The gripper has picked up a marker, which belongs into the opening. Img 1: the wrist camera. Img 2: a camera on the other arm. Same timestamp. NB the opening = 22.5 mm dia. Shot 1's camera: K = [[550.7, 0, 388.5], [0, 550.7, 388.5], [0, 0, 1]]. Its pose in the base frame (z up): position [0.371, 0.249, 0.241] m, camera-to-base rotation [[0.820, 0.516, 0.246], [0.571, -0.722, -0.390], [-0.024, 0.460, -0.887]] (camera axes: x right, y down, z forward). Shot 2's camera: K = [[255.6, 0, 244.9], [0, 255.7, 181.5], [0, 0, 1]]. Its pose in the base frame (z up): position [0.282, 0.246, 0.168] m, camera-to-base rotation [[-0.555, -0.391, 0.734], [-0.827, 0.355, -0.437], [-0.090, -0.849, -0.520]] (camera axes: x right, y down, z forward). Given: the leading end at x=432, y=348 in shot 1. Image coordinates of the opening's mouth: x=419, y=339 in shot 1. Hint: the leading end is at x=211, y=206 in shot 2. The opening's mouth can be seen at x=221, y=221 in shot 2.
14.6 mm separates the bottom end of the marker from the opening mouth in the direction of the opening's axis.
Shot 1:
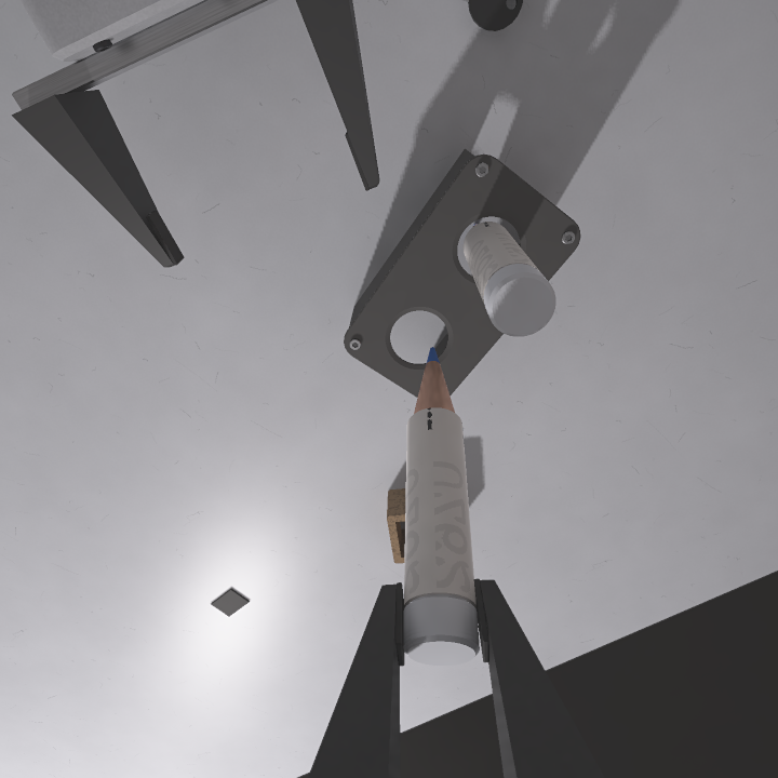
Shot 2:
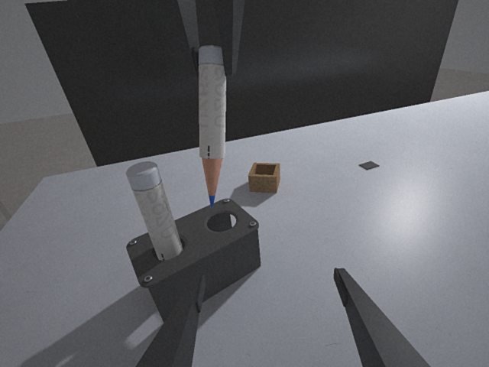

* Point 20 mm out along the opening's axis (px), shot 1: x=420, y=360
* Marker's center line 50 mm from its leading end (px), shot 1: x=435, y=460
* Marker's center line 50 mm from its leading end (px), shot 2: x=212, y=137
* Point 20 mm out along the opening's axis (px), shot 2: x=217, y=199
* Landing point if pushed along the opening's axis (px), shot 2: x=214, y=221
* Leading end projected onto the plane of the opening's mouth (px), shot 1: x=430, y=333
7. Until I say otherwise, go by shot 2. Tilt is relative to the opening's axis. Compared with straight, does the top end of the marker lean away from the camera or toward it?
away
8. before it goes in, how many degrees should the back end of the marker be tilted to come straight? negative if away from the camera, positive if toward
+15°
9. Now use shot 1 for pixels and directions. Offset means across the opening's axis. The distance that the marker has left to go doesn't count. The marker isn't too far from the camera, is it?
No, it isn't.
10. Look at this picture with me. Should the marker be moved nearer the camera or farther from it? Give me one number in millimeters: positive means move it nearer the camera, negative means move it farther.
-1.7 mm
